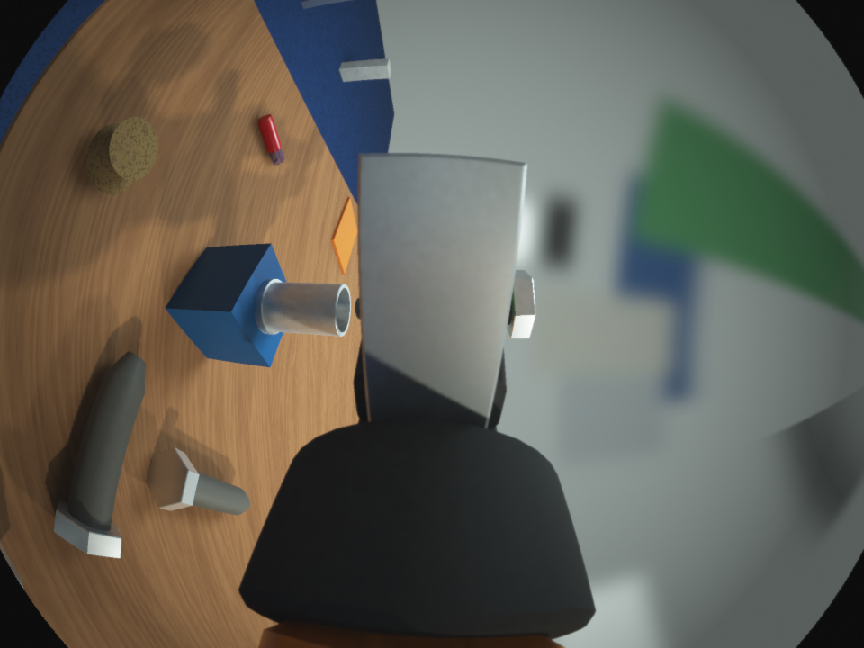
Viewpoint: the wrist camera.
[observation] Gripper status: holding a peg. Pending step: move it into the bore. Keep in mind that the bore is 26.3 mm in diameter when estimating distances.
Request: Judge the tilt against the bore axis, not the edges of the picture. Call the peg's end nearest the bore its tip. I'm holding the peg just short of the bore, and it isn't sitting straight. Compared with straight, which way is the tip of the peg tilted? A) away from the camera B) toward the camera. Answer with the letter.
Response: A
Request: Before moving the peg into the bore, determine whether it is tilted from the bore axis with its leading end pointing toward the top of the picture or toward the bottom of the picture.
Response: Down
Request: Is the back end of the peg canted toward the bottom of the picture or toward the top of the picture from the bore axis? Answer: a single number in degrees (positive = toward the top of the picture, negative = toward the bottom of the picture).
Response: 5
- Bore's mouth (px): (343,310)
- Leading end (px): (358,308)
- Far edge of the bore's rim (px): (349,310)
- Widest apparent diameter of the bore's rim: 45 px
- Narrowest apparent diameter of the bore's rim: 13 px
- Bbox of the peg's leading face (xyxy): [355, 298, 362, 318]
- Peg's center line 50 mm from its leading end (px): (444,305)
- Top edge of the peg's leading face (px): (358,298)
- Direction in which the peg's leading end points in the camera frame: [-0.99, 0.03, 0.10]
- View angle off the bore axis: 73°
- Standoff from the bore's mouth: 8.7 mm
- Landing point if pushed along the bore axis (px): (344,307)
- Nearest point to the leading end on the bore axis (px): (358,310)
